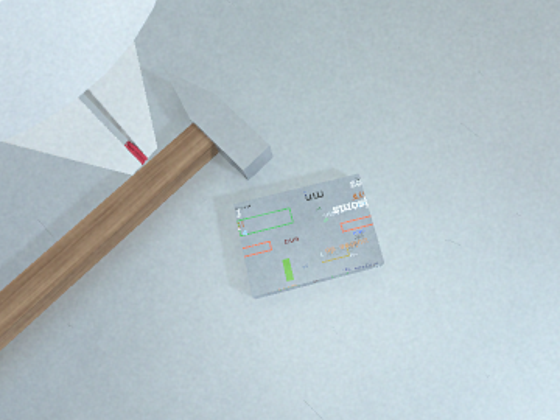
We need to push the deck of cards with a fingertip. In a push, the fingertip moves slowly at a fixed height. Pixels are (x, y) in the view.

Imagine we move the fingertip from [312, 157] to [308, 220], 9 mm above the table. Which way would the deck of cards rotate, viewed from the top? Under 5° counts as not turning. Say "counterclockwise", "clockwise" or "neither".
neither
